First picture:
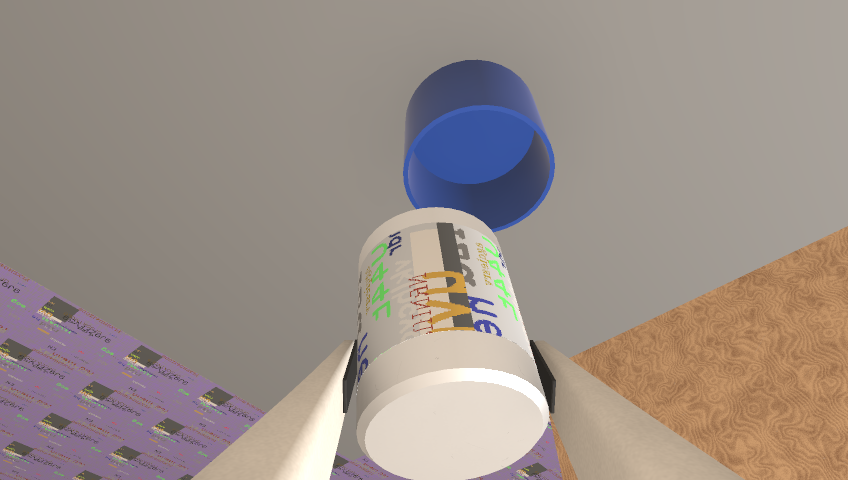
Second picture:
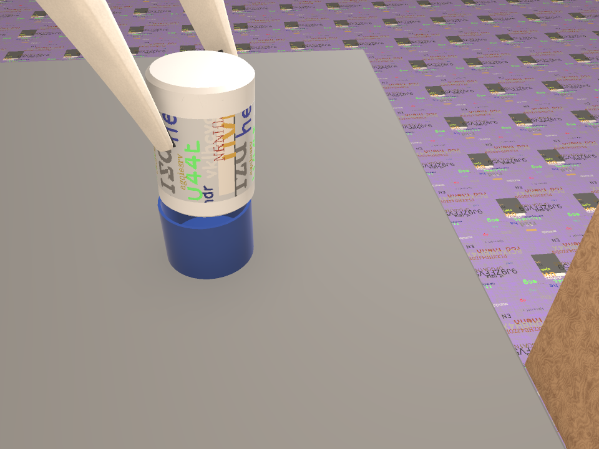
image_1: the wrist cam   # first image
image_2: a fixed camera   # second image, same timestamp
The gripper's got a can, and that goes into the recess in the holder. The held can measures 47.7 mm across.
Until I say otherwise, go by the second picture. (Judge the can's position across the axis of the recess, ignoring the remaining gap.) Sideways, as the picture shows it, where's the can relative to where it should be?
Too far right
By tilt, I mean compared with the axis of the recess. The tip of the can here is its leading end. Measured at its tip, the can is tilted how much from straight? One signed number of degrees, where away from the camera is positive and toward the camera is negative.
-3°
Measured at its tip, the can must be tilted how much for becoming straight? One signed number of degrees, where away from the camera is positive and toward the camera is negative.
+3°
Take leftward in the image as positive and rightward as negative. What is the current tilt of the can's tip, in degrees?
3°
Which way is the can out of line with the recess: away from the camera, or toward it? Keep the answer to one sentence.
It is out of line toward the camera.
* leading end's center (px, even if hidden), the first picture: [429, 261]
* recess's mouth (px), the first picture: [478, 175]
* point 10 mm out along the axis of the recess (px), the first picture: [481, 191]
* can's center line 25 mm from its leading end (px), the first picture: [437, 316]
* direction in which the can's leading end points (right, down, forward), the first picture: [-0.08, -0.62, 0.78]
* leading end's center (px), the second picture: [207, 192]
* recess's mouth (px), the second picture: [204, 198]
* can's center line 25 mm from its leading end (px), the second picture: [204, 148]
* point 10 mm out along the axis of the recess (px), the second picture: [203, 184]
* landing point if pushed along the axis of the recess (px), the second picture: [211, 227]
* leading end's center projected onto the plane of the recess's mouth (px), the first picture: [428, 219]
